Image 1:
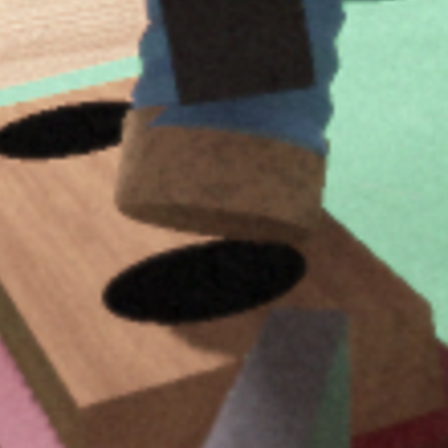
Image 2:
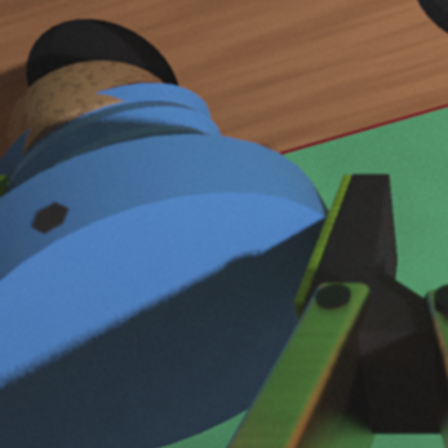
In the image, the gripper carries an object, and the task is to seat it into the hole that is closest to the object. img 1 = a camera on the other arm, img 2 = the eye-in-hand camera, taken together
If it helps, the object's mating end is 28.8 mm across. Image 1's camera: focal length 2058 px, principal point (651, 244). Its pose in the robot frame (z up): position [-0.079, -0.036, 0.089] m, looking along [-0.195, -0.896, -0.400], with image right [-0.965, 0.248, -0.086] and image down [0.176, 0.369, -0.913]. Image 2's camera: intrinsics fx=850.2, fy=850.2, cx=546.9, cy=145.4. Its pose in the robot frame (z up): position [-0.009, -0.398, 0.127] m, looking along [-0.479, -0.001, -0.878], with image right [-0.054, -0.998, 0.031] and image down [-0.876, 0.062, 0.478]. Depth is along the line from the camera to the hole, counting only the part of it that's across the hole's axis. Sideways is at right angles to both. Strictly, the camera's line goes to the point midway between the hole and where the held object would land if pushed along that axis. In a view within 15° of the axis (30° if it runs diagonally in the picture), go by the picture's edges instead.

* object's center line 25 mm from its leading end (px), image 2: (127, 208)
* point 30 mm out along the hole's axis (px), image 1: (167, 80)
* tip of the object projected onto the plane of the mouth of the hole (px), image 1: (225, 274)
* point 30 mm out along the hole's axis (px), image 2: (26, 165)
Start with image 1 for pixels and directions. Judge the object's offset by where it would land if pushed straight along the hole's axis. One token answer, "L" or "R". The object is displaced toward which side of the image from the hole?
R
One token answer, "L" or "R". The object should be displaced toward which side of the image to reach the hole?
L
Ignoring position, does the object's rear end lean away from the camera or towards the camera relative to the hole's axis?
away
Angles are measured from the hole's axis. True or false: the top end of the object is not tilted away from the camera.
False
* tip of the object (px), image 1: (216, 223)
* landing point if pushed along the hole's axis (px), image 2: (112, 102)
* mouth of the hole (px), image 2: (104, 89)
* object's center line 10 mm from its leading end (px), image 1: (225, 154)
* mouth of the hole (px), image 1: (205, 279)
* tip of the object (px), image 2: (94, 120)
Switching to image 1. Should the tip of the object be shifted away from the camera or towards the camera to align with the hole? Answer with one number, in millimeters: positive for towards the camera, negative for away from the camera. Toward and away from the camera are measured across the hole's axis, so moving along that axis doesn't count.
0.6
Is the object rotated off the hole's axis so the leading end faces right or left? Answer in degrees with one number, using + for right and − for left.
-18
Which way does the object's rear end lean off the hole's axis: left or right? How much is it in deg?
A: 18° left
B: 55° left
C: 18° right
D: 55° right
C
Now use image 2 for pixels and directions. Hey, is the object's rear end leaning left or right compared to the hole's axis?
right
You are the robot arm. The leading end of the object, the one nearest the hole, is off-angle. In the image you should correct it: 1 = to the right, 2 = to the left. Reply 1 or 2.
1
